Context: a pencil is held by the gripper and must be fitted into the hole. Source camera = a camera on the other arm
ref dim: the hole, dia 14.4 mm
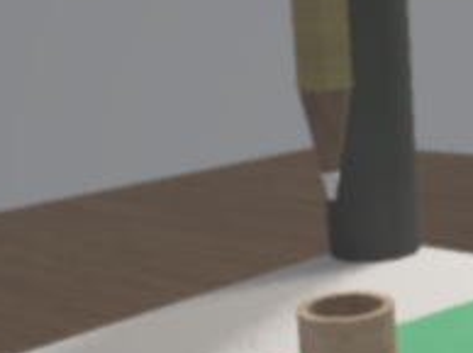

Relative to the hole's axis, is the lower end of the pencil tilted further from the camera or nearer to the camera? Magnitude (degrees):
0.1° nearer
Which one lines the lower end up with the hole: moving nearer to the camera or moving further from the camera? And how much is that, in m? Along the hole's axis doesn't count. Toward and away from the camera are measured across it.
0.0004 m further
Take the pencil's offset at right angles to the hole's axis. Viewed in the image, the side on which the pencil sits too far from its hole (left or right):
Left
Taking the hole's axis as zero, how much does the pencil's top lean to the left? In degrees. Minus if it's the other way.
0.0
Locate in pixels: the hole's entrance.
(345, 305)
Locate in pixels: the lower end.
(332, 199)
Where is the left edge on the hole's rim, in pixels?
(306, 308)
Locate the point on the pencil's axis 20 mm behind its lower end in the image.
(324, 89)
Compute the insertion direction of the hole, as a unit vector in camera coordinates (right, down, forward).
[0.05, 0.98, 0.19]
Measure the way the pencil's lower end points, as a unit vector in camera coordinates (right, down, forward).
[0.05, 0.98, 0.19]
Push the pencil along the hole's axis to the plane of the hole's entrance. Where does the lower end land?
(339, 306)
